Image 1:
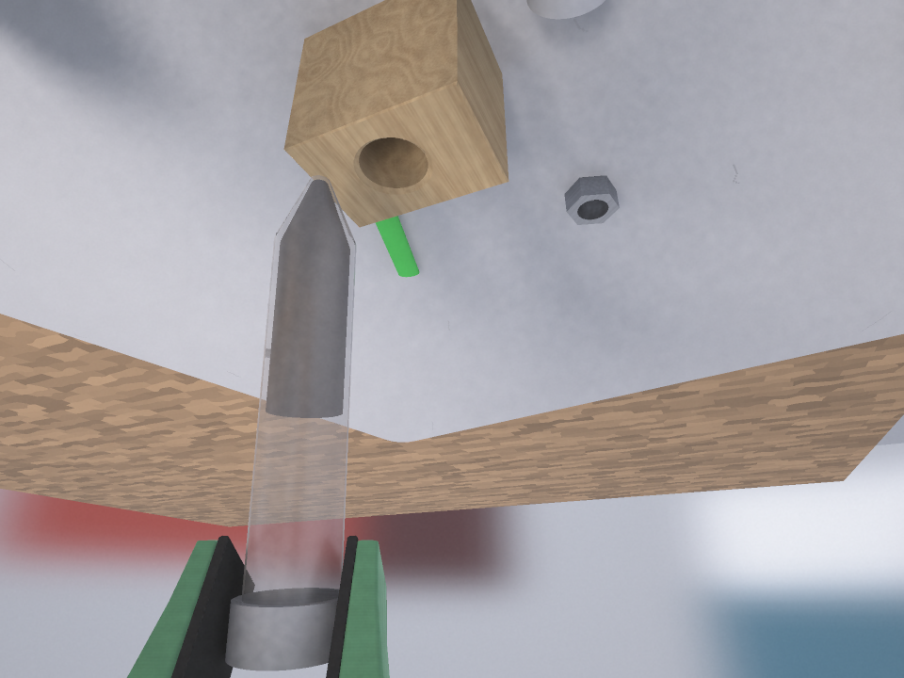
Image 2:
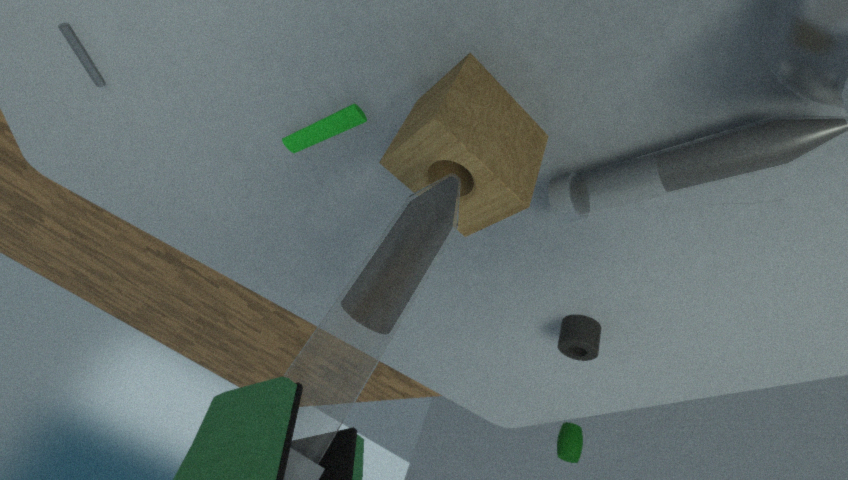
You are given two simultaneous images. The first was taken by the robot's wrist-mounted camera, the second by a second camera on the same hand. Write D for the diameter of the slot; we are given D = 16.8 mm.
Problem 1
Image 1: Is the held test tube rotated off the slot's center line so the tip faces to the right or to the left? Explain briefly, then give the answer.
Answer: Tip at (320, 180)
50 mm back along its center line: (304, 421)
If it were straight, that would be at (287, 409)
The difference has a component of 14.4 px to the right
At about 5.92 px/mm, that's 14.4 / 5.92 = 2.4 mm
Its tail end leans asin(2.4 / 50) = 3° that way, so its tip points to the left
Answer: Left
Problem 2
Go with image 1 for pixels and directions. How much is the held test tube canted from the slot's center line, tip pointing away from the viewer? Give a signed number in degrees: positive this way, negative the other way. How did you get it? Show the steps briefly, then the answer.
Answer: If it were straight, the held test tube would be seen about 49° from end-on
It's seen about 58° from end-on
Its tail end leans 58 - 49 = 9° away from the viewer, so its tip points toward the viewer
Answer: -9
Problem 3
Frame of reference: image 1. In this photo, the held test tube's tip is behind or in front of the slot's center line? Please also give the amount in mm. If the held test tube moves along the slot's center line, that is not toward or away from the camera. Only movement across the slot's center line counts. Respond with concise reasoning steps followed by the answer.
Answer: Image 1: tip at (320, 180), slot at (393, 167)
Image 2: tip at (454, 178), slot at (449, 181)
Let g be the gap along the axis, d the offset away from image 1's camera, and s the offset to the right in image 1
s ≈ -15.7 mm
In image 1 it looks 4.0 mm out along the axis: 0.72 g + 0.69 d + 0.05 s = 4.0
In image 2 it looks 1.0 mm across the axis (right is positive): -0.88 d + 0.47 s = 1.0
Solving: g = 15.8 mm, d = -9.5 mm
Answer: In front, 9.5 mm
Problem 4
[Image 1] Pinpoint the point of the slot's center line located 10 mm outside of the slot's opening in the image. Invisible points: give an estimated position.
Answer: (391, 200)
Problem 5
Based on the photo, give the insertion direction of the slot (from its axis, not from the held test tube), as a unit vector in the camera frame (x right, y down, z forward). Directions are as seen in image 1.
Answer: [0.00, -0.90, 0.45]
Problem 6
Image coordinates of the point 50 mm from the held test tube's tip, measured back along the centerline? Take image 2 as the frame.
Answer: (361, 323)
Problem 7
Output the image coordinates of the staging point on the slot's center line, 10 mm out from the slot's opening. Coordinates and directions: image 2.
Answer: (440, 201)
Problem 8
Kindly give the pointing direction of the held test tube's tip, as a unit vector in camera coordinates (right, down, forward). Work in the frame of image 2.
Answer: [0.47, -0.74, 0.48]
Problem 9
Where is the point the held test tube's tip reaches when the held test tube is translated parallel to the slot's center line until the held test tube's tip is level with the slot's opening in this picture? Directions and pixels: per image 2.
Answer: (469, 145)
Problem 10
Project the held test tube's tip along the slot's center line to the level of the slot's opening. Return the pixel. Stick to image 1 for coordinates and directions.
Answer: (327, 126)
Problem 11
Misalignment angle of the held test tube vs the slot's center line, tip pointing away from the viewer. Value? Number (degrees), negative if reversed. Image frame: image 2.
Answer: -7
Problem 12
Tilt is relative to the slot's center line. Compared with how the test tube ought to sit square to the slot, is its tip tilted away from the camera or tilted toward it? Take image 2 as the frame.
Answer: Toward it
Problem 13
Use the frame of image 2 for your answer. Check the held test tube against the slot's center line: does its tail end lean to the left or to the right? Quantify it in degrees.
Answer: Left, 7 deg
